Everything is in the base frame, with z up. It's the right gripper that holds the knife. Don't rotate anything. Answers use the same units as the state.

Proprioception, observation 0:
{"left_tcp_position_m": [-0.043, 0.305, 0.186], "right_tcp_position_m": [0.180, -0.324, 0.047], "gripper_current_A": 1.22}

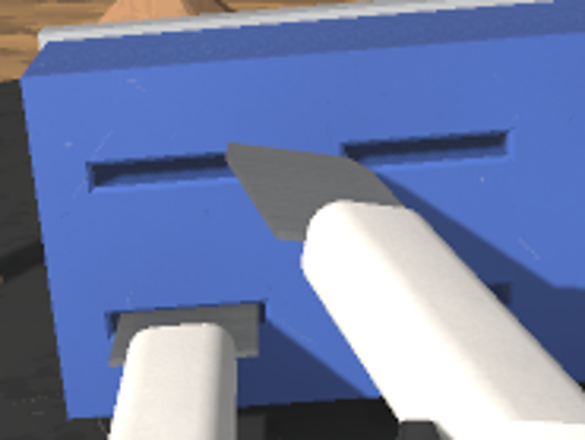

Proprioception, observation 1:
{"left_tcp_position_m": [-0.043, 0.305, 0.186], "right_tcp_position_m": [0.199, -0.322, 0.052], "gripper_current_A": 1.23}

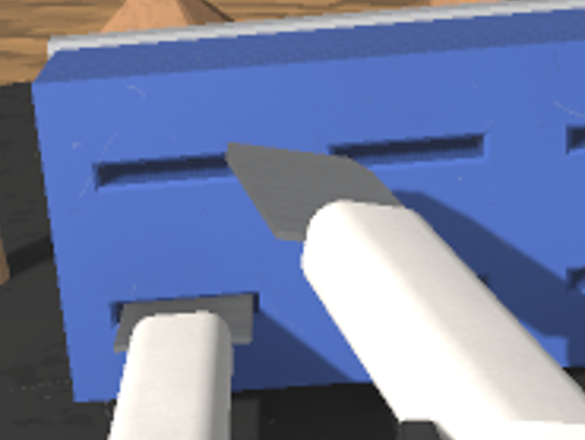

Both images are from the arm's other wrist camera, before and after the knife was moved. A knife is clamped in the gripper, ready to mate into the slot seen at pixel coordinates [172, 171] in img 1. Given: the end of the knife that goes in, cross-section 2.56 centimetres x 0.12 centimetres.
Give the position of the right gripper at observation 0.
[0.180, -0.324, 0.047]

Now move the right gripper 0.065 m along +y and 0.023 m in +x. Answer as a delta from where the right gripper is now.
[0.023, 0.065, 0.000]
